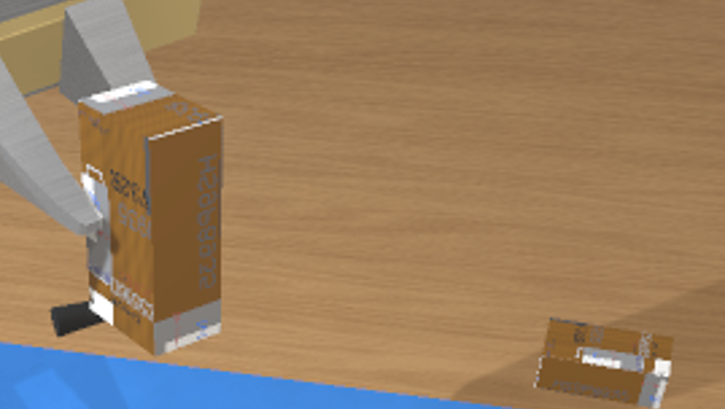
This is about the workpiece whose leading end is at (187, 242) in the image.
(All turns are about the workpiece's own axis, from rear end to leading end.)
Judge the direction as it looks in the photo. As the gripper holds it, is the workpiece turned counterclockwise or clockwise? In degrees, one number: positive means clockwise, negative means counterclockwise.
5
